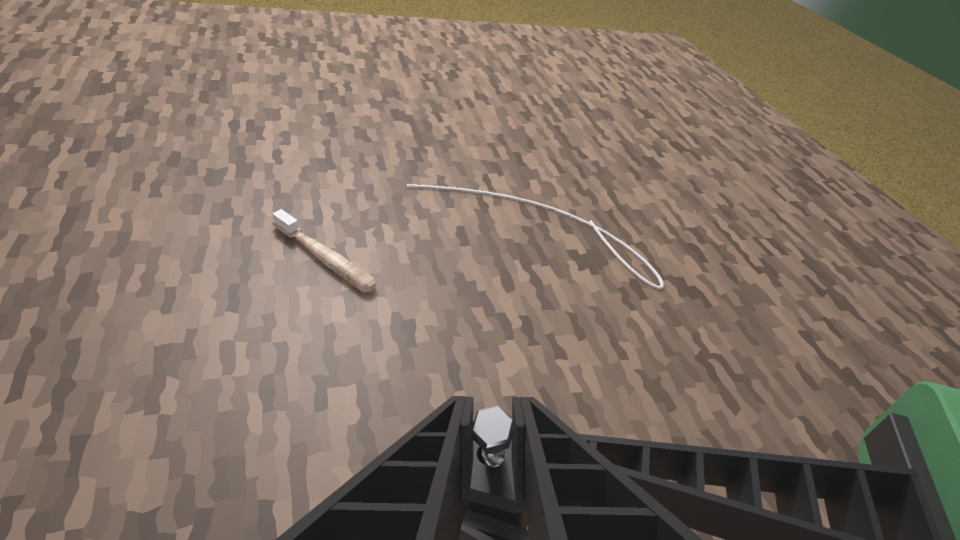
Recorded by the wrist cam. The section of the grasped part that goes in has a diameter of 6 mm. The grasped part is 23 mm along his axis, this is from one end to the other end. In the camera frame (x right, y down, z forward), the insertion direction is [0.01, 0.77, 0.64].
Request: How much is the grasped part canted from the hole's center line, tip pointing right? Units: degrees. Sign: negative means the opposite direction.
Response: 1
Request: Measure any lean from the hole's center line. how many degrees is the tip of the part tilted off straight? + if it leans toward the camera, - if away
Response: -13°
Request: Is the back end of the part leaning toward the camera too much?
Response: Yes
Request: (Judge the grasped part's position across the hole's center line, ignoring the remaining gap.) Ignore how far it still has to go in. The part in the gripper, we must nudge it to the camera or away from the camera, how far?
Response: Away from the camera, 1 mm.
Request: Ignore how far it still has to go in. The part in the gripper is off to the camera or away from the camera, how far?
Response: To the camera, 1 mm.
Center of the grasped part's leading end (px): (493, 456)
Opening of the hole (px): (489, 453)
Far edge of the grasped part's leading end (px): (493, 445)
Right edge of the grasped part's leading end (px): (504, 456)
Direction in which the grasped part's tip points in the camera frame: [0.03, 0.60, 0.80]
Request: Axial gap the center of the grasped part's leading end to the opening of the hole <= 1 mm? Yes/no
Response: Yes
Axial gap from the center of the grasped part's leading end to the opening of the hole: 1 mm
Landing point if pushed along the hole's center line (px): (493, 457)
